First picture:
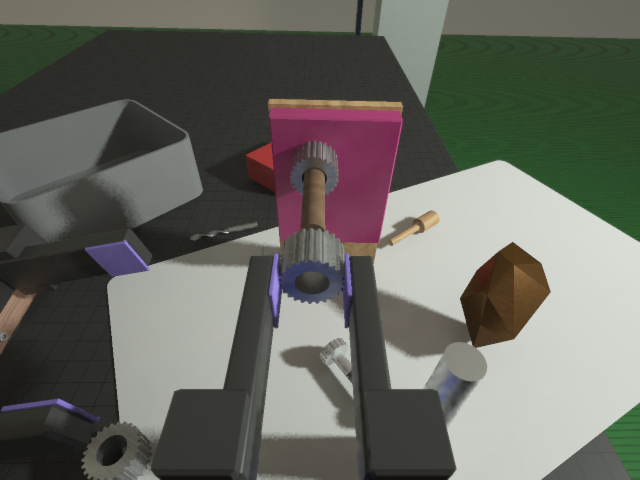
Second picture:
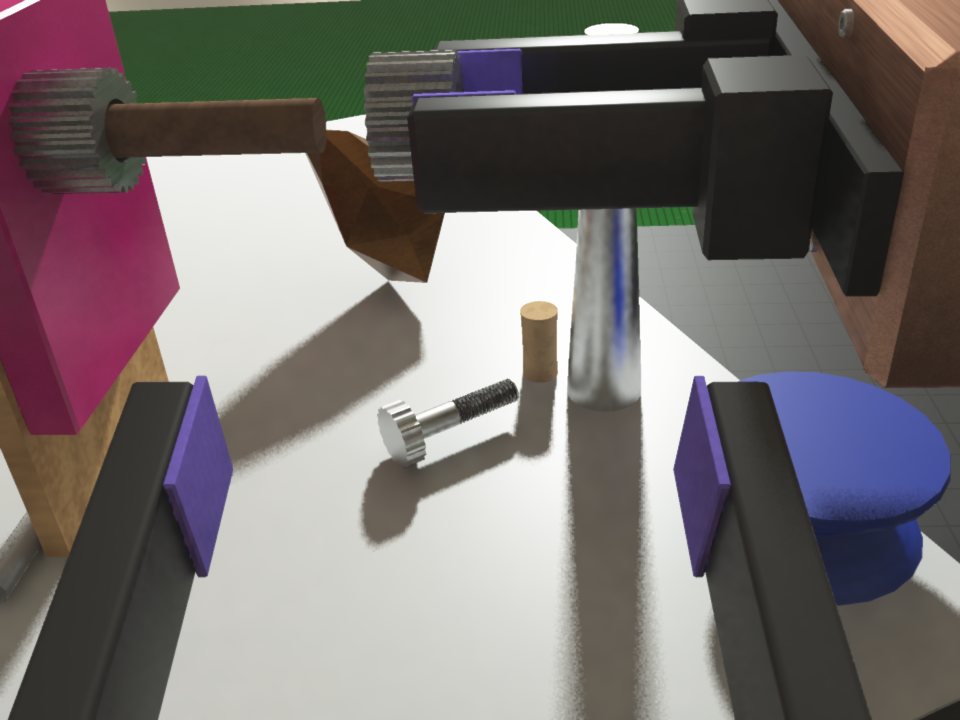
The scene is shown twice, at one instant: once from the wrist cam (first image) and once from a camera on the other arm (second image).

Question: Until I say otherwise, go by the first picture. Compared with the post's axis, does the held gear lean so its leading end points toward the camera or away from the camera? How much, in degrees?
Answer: 0 deg

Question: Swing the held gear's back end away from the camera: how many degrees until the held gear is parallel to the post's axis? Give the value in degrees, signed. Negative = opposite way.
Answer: 0

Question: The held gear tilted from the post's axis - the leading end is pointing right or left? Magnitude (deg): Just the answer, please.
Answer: 0 deg

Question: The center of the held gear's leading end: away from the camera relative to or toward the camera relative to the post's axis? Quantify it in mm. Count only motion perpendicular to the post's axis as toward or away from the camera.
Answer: toward, 1.2 mm

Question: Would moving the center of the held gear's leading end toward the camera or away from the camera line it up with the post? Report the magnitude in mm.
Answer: away, 1.2 mm
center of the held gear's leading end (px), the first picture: (312, 251)
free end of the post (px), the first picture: (312, 233)
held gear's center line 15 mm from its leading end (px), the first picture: (312, 277)
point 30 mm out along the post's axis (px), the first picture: (311, 282)
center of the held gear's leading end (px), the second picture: (377, 118)
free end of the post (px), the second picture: (319, 125)
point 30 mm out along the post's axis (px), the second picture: (453, 121)
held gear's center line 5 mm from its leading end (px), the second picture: (399, 117)
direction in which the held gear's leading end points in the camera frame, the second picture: [-1.00, 0.00, 0.09]
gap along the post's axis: 13.0 mm
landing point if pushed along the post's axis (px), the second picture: (319, 119)
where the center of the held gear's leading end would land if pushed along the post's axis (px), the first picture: (313, 231)
